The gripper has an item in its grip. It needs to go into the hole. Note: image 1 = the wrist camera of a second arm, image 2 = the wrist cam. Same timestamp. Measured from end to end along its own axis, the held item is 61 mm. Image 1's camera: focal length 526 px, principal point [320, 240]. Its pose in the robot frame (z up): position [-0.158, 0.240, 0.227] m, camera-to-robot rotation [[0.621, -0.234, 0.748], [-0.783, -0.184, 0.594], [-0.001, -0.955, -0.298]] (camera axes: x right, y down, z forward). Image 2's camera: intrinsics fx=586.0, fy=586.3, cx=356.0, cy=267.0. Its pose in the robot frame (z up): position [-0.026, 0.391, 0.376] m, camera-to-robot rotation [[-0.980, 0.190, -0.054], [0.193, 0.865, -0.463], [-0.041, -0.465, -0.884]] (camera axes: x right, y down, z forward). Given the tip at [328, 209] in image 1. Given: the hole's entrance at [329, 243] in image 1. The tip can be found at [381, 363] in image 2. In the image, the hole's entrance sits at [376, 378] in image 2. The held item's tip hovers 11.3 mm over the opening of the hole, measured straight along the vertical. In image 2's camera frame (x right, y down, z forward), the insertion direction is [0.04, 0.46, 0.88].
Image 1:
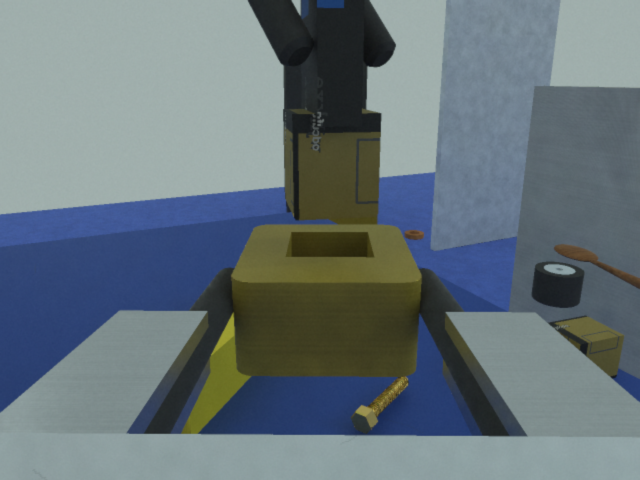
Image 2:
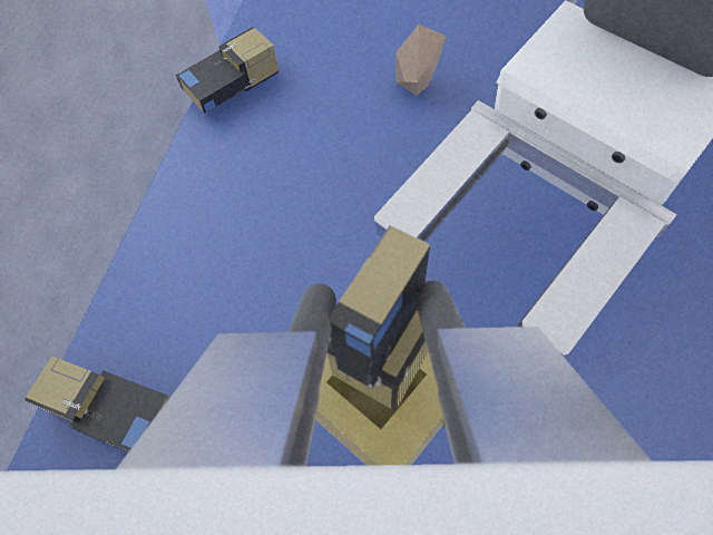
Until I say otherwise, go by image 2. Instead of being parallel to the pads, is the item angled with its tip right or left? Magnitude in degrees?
0 deg
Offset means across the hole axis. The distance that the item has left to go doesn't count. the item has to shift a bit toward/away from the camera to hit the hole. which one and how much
toward, 1.5 mm
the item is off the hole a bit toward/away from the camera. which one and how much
away, 1.5 mm
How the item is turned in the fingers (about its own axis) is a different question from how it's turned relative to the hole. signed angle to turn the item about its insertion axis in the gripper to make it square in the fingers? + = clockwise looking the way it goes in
-31°
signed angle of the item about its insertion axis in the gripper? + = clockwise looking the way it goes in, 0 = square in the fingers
+31°
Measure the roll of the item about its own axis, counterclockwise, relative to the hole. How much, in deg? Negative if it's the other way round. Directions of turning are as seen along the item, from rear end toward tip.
10
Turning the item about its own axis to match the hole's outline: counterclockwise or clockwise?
Clockwise
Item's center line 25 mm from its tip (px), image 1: [329, 122]
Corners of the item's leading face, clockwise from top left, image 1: [287, 202], [356, 199], [375, 217], [295, 220]
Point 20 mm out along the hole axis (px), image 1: [330, 178]
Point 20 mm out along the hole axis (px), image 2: [375, 359]
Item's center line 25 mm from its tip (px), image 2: [380, 336]
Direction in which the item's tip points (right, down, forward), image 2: [0.04, 0.46, 0.88]
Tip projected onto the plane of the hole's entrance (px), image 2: [381, 374]
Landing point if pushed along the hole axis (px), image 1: [328, 245]
